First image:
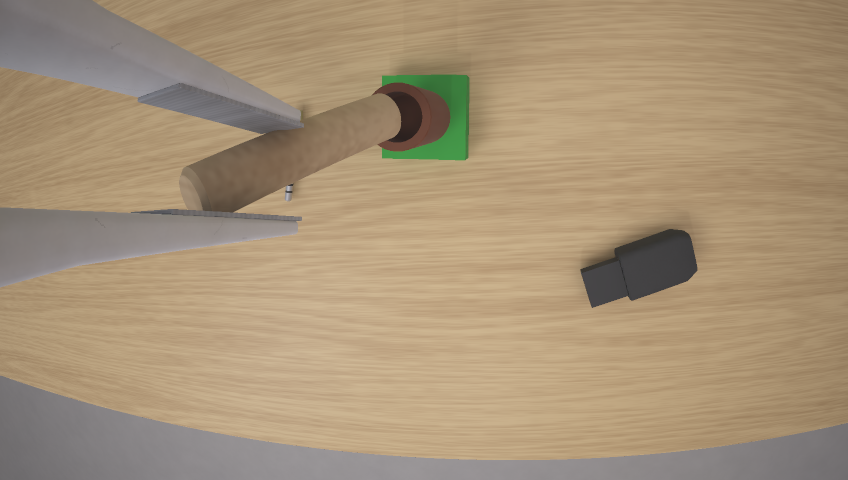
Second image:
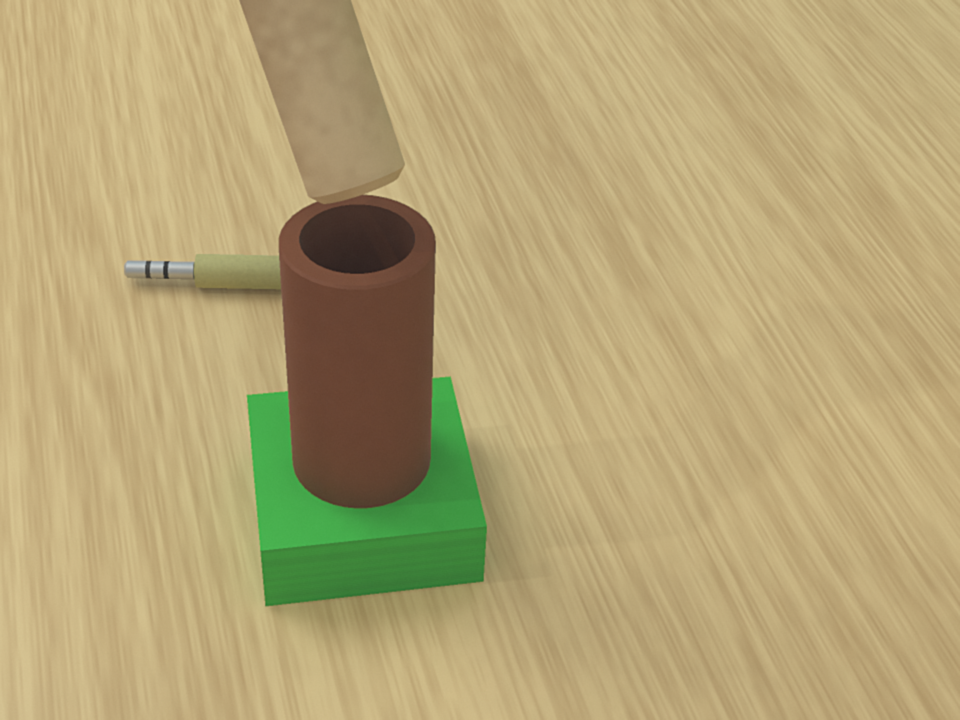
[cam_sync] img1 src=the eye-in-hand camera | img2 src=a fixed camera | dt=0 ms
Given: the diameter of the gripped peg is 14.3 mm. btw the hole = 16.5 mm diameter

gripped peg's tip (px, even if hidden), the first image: (386, 114)
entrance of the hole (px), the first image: (396, 117)
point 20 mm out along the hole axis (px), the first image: (379, 117)
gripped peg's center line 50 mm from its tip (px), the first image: (247, 172)
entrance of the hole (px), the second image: (357, 238)
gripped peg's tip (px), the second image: (359, 189)
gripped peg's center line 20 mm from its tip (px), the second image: (312, 50)
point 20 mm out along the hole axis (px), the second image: (354, 117)
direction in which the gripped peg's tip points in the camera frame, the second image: [0.30, 0.92, 0.26]
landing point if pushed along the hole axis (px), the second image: (360, 231)
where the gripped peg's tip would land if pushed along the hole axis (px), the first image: (392, 115)
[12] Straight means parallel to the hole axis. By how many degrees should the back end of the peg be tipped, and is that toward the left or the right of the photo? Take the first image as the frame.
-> 28°, toward the right.
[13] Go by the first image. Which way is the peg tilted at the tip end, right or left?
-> Right
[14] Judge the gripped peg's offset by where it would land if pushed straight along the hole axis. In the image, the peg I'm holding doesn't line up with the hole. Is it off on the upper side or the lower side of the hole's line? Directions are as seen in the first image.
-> upper
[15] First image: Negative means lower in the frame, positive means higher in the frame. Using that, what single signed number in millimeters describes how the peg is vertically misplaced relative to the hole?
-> +1 mm
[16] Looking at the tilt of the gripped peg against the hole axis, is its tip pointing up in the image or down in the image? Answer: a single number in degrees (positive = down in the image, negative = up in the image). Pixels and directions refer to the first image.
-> -15
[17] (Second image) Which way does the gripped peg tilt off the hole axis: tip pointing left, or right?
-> right
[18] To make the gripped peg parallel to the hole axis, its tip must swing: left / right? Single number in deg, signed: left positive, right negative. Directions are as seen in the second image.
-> 18
